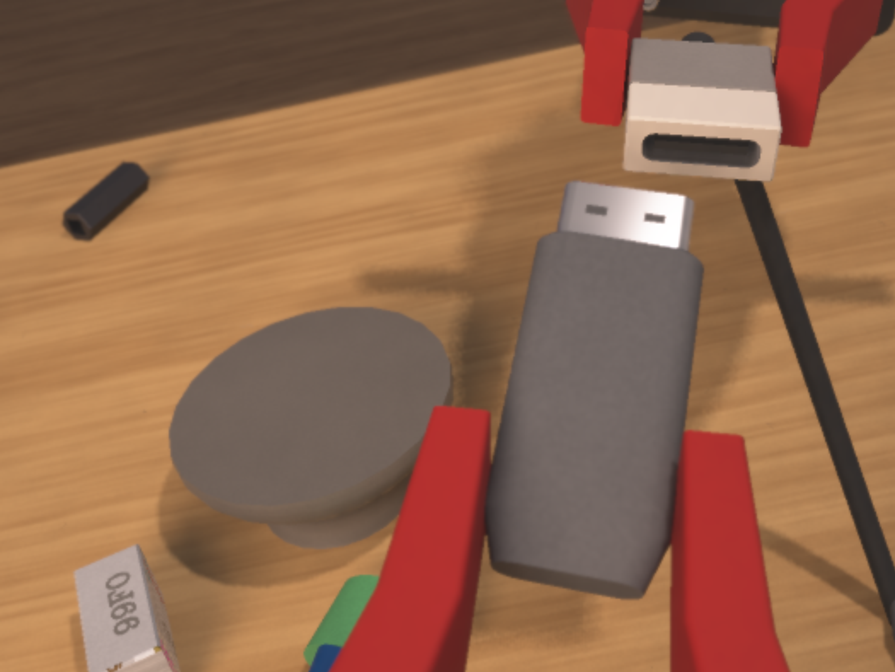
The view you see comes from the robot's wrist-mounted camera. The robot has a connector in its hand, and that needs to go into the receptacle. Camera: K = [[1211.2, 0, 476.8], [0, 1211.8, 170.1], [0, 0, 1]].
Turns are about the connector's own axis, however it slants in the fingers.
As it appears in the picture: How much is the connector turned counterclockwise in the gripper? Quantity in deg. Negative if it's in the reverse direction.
1
